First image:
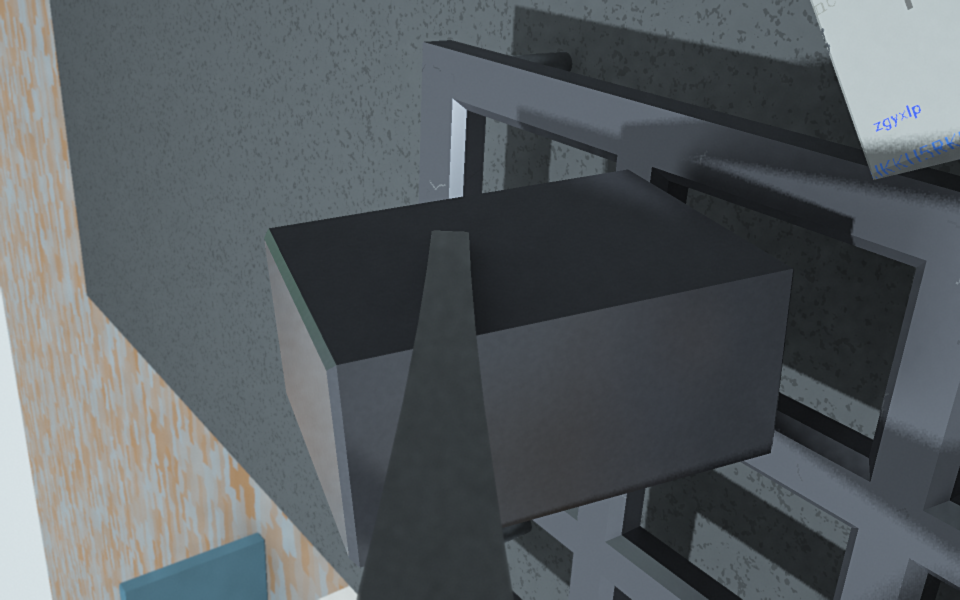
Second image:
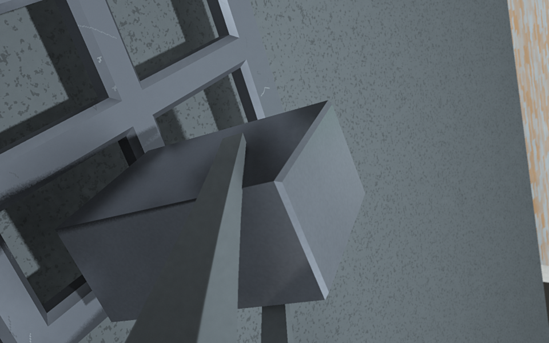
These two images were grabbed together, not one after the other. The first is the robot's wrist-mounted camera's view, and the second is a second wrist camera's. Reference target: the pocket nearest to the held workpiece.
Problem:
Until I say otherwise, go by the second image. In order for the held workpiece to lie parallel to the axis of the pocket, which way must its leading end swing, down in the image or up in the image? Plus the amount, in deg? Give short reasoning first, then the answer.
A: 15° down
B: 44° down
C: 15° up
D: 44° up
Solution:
Leading end at (128, 229)
50 mm back along its center line: (306, 193)
If it were straight, that would be at (285, 251)
The difference has a component of 61.7 px up in the image
At about 4.89 px/mm, that's 61.7 / 4.89 = 12.6 mm
Its back end leans asin(12.6 / 50) = 15° that way, so its leading end points down in the image
Final answer: C
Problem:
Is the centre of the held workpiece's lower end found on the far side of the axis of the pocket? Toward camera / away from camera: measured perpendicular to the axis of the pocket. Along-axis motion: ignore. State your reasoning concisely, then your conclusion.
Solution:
The second image: leading end at (128, 229), pocket at (93, 219)
The first image: leading end at (699, 298), pocket at (753, 313)
Let g be the gap along the axis, d the offset away from the second image's camera, and s the offset downward in the second image
s ≈ 1.2 mm
In the second image it looks 8.8 mm out along the axis: 0.55 g + 0.83 d - 0.01 s = 8.8
In the first image it looks -4.3 mm across the axis (down is positive): -0.97 d - 0.24 s = -4.3
Solving: g = 9.8 mm, d = 4.1 mm
Final answer: Yes
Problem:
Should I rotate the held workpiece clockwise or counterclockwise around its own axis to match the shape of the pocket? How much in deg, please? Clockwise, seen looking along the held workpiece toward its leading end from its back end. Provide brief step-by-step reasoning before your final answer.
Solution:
Across its leading end, its midline runs from (106, 189) to (149, 267)
Matched to the pocket, that would run from (106, 189) to (149, 267)
So it's rolled about 0°
Final answer: 0°
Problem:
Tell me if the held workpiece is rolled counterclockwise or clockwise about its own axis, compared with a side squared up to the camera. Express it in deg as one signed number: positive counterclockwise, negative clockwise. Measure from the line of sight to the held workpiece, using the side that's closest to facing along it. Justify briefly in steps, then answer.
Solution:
Across its leading end, its midline runs from (106, 189) to (149, 267)
Square to the camera, that would run from (119, 183) to (137, 276)
So it's rolled about 25° counterclockwise
Final answer: 25
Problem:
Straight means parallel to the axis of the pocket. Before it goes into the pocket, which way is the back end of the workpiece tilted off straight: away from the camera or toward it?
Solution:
The back end is tilted 9° away from the camera.
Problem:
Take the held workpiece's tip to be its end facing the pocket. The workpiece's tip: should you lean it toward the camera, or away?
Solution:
away
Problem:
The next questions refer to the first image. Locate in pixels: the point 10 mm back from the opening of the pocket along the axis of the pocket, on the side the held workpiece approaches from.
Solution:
(707, 328)
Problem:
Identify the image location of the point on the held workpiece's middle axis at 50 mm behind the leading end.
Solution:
(348, 374)
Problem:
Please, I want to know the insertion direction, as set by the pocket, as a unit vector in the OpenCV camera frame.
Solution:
[0.80, -0.21, 0.57]
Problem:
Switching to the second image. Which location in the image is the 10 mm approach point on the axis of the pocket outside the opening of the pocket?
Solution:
(116, 223)
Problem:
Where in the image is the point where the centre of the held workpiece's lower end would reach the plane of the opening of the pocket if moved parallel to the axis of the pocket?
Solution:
(105, 226)
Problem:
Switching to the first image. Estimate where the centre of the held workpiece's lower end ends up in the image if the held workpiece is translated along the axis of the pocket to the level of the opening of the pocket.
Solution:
(744, 284)
